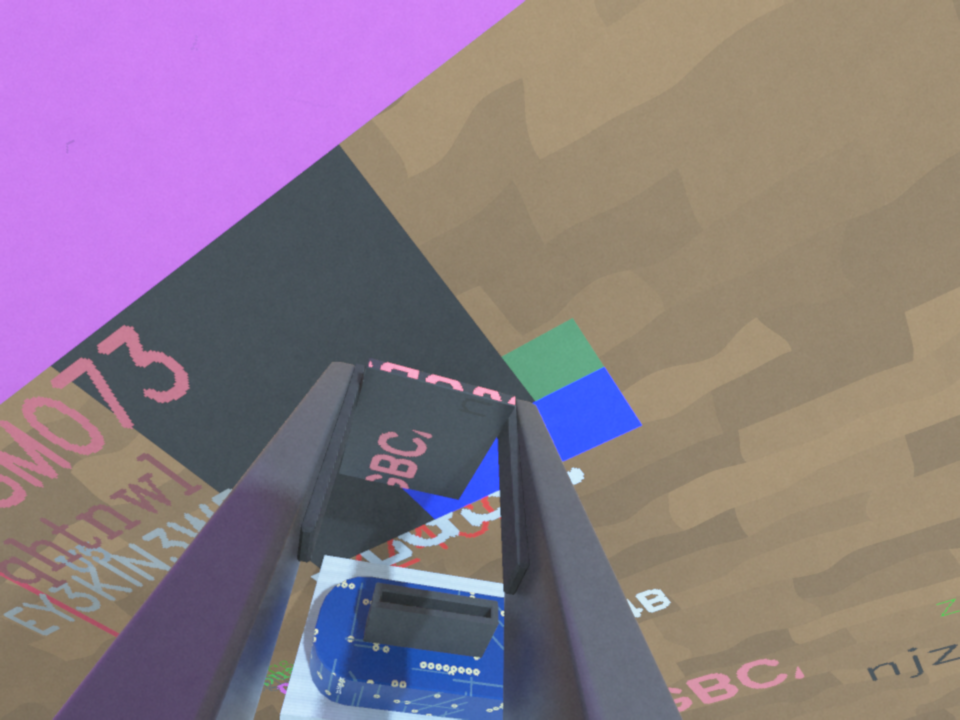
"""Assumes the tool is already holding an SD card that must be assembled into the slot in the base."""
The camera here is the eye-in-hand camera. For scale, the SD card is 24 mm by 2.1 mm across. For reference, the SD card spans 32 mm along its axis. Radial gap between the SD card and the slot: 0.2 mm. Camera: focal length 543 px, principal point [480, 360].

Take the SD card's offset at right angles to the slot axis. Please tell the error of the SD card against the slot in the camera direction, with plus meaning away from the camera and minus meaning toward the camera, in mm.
+4 mm

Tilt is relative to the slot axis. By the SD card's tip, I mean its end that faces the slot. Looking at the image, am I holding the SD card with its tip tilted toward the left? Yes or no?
Yes

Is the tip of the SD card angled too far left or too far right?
Too far left

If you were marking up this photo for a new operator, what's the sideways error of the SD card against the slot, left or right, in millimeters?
Left, 15 mm

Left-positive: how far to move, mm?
-15 mm

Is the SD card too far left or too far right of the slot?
left

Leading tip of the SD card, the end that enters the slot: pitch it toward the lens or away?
Toward the lens

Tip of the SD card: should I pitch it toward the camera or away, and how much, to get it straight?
Toward, 12°
